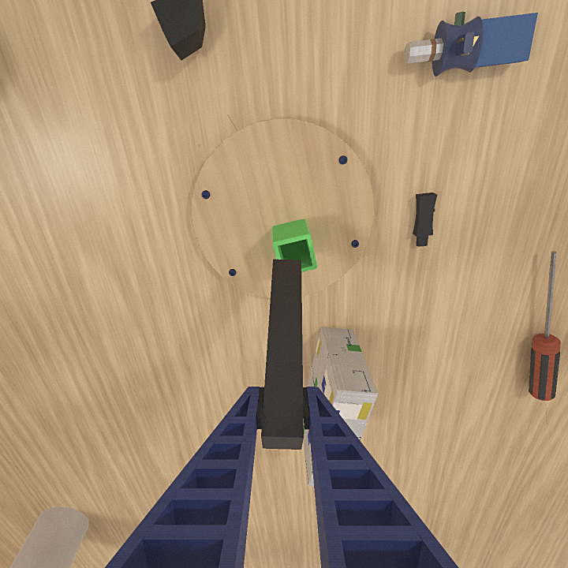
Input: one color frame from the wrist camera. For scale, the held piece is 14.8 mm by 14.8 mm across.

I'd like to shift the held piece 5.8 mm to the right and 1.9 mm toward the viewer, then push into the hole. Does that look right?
Not yet. Tilt the held piece's rear end 7° to the right and 21° toward the viewer, pivoting on its tip. Turn it 14° anticlockwise, as seen from its rear end. Then make that move, and slide it straight in.

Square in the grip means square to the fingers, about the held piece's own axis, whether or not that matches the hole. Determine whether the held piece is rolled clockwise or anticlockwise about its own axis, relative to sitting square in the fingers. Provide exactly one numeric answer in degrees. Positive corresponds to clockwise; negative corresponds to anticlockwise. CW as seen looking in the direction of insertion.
0

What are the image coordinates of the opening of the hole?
(295, 256)

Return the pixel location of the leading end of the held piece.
(286, 269)

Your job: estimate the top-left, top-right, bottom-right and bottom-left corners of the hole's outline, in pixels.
(277, 245), (307, 238), (312, 265), (284, 272)

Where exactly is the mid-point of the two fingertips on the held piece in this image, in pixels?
(283, 392)

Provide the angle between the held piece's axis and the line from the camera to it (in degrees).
46

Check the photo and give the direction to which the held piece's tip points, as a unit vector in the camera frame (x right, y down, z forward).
[0.03, -0.75, 0.66]

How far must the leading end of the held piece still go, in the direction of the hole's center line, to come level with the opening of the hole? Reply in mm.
11.8 mm

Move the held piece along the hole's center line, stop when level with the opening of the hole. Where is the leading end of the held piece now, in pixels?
(285, 260)
